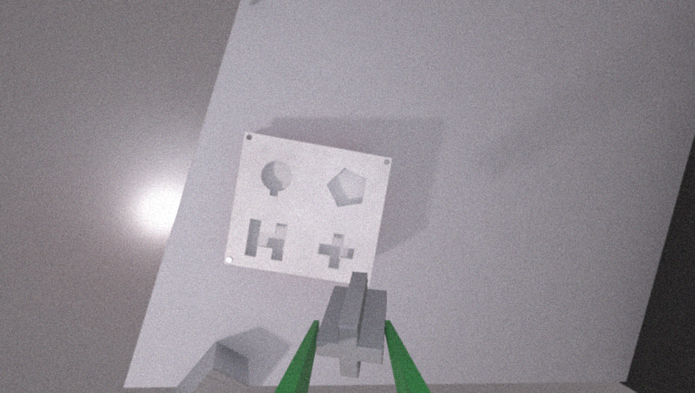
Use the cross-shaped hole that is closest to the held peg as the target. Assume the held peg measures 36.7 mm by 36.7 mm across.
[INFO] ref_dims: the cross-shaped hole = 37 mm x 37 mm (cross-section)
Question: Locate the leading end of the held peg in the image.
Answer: (360, 293)
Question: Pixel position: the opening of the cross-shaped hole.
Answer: (336, 251)
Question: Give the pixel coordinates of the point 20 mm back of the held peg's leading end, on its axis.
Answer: (356, 314)
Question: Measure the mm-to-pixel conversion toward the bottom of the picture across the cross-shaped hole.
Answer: 0.9
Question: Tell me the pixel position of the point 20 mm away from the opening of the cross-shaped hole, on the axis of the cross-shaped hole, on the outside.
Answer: (336, 256)
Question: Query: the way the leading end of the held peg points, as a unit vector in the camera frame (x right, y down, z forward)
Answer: [0.18, -0.34, 0.92]
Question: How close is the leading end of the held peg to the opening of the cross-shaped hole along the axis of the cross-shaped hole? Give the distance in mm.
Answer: Hard to tell from nearly end-on: about 76 to 106 mm. A look from the side would help.
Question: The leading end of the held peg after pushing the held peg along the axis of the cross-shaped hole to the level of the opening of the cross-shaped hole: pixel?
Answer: (353, 257)
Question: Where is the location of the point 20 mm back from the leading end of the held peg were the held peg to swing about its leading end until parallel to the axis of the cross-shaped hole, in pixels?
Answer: (363, 306)
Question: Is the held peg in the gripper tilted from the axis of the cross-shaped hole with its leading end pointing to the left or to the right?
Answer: Right
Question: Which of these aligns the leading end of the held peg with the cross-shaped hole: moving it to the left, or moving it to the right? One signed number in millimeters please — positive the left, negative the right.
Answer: 18
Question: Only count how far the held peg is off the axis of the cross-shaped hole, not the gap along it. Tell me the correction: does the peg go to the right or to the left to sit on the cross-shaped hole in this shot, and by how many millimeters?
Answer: To the left, 18 millimeters
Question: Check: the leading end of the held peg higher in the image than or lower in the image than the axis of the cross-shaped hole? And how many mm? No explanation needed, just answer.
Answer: Lower, 7 mm
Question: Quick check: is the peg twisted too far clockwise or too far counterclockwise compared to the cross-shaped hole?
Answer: counterclockwise
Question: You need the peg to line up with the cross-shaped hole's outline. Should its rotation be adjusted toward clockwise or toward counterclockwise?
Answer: It should be adjusted toward clockwise.
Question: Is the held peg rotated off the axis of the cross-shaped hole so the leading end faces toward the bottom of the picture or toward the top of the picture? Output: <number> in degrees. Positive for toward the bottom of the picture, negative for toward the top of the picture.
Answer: -17.3
